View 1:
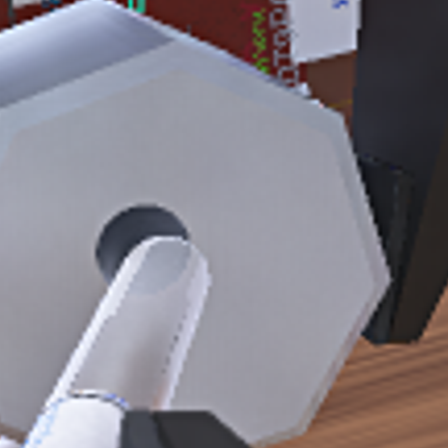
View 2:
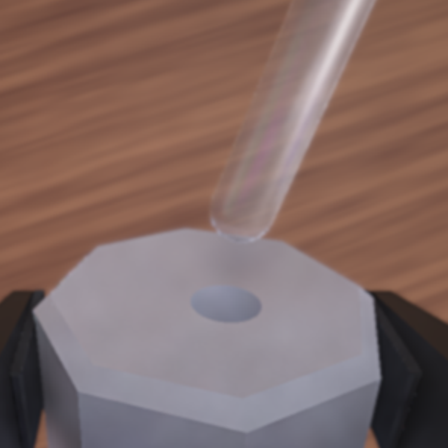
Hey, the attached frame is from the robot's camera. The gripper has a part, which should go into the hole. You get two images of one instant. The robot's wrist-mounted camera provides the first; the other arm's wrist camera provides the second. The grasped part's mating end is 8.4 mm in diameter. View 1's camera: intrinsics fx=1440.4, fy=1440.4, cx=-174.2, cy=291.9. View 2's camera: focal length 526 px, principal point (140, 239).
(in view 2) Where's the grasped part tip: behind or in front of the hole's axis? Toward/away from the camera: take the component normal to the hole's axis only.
In front

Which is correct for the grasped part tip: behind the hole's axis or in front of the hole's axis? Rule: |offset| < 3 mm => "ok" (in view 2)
ok

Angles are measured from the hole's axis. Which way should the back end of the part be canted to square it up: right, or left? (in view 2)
It should be canted left.

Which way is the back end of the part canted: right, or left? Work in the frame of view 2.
It's canted right.

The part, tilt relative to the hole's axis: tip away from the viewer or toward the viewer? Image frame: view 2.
Toward

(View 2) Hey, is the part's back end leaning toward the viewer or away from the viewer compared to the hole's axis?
Away
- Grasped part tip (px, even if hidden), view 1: (170, 266)
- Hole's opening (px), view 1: (143, 250)
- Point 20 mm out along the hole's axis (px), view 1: (186, 308)
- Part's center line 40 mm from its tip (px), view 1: (101, 423)
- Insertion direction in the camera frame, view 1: [0.01, -0.30, 0.95]
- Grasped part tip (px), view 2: (229, 238)
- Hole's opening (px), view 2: (225, 302)
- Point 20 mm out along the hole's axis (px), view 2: (235, 166)
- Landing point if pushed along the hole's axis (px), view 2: (224, 308)
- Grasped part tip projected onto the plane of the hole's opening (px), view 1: (148, 238)

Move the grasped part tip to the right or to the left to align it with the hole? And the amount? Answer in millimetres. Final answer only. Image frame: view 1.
Left, 0.4 mm
